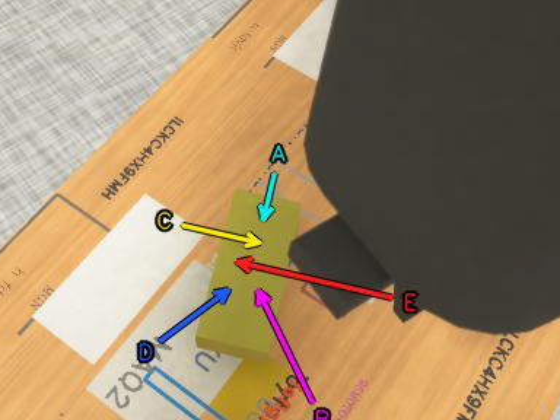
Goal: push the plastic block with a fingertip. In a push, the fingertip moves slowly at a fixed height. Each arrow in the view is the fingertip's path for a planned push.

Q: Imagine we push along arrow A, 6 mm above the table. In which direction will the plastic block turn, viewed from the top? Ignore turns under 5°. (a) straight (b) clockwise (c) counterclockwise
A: a
